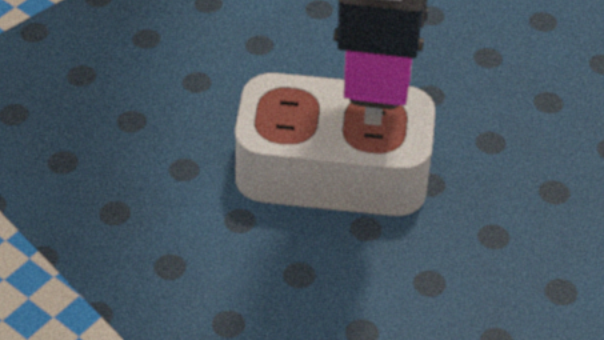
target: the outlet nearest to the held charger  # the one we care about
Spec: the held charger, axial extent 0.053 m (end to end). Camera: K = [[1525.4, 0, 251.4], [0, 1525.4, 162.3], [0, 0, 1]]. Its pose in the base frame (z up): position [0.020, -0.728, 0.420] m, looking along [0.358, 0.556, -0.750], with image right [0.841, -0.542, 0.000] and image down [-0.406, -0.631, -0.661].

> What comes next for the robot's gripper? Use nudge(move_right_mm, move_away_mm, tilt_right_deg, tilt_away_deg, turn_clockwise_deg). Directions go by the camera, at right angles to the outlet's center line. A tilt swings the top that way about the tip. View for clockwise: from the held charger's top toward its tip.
nudge(0.6, 0.3, 0, 0, -2)

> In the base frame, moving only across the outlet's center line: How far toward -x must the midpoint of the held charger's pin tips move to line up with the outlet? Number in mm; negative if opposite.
-1

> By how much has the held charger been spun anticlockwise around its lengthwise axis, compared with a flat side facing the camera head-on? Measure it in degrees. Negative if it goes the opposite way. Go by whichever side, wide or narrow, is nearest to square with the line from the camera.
-3

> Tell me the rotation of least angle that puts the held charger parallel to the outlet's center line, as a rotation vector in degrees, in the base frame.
[0, 0, 0]

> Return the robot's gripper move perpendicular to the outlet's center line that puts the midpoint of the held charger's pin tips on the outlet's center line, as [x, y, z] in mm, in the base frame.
[0.7, -0.1, 0.0]
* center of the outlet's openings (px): [375, 123]
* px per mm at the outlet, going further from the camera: 1.9
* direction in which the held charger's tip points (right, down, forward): [0.00, 0.66, 0.75]
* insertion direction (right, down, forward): [0.00, 0.66, 0.75]

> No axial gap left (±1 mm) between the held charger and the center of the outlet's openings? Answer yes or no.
no
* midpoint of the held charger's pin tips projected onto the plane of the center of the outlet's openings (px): [373, 124]
